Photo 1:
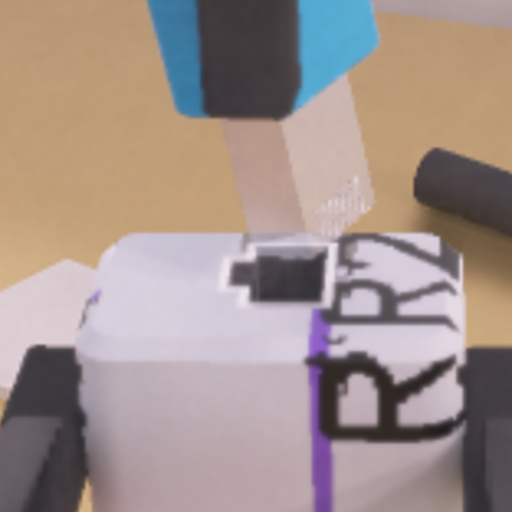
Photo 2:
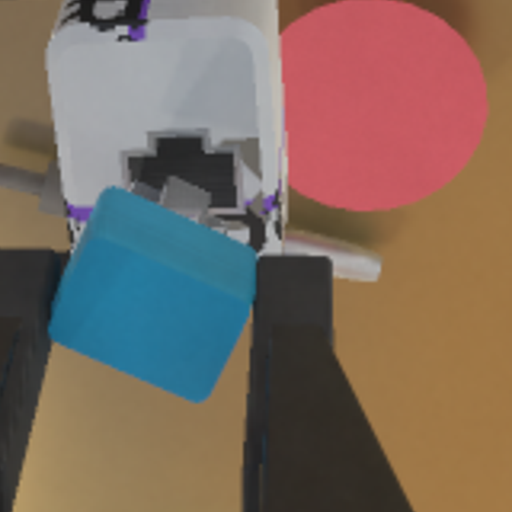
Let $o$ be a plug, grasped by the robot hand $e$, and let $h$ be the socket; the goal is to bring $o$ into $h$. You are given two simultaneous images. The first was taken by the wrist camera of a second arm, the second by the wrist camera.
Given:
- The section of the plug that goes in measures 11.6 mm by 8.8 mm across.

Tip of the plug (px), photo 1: x=316, y=230
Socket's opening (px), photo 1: x=289, y=274
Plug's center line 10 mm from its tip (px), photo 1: x=292, y=132
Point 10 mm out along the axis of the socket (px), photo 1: x=285, y=178
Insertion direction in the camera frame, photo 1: [-0.01, 0.86, 0.52]
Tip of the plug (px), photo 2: x=170, y=225
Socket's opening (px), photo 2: x=182, y=182
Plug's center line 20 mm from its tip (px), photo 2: x=157, y=280
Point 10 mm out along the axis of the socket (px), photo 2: x=177, y=222
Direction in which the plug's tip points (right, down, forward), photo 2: [-0.01, -0.33, 0.94]
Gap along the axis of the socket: 5.3 mm
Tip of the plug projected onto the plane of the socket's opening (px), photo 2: x=173, y=204
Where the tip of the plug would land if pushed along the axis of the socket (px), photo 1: x=317, y=280
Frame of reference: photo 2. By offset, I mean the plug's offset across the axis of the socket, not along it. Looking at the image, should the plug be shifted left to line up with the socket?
No
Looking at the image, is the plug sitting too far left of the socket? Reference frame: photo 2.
Yes
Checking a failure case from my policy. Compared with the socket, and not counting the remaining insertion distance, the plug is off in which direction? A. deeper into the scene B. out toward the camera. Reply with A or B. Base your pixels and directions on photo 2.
A
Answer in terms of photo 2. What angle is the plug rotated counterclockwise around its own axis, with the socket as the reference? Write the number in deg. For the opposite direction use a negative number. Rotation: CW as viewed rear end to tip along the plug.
-28
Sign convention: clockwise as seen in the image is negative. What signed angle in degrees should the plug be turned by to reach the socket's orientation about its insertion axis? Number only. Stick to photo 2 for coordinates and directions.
28
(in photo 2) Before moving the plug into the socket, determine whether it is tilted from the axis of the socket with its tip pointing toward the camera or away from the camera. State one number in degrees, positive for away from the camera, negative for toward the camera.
11
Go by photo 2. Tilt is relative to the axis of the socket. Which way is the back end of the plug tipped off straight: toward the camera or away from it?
The back end is tipped toward the camera.
